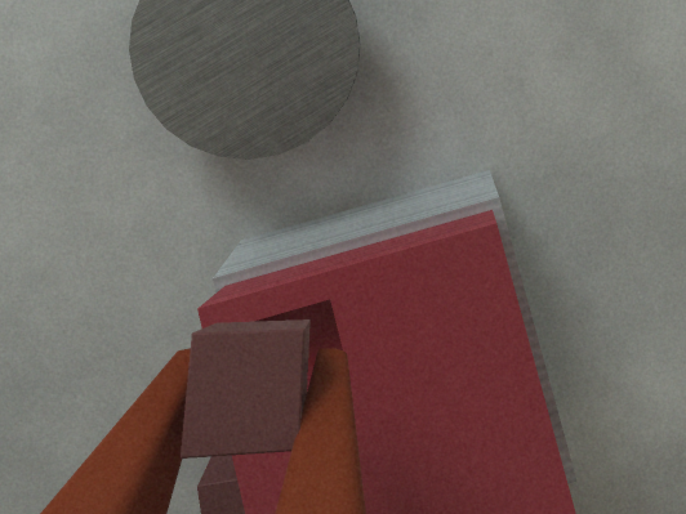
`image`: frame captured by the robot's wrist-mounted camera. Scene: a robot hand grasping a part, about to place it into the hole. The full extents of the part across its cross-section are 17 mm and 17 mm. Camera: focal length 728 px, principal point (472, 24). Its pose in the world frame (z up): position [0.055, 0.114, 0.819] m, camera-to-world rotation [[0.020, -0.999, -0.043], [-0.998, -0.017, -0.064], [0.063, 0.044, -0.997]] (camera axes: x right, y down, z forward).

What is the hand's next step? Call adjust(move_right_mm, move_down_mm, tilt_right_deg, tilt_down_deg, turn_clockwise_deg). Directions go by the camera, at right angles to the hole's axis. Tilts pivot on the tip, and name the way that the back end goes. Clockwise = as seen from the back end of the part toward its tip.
adjust(1.6, 6.0, -9, 13, -15)

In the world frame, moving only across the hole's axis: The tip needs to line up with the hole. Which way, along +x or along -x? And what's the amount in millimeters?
-x, 5.9 mm

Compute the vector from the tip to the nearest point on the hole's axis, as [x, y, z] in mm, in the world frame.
[-5.9, -1.6, 0.9]

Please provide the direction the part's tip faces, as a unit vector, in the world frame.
[-0.36, 0.11, -0.92]
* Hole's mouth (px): (301, 349)
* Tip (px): (261, 370)
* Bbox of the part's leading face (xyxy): [208, 319, 310, 425]
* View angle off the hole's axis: 21°
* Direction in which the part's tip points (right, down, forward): [-0.18, 0.32, 0.93]
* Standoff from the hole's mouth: 29.1 mm
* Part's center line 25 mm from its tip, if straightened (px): (217, 432)
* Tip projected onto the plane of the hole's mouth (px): (295, 321)
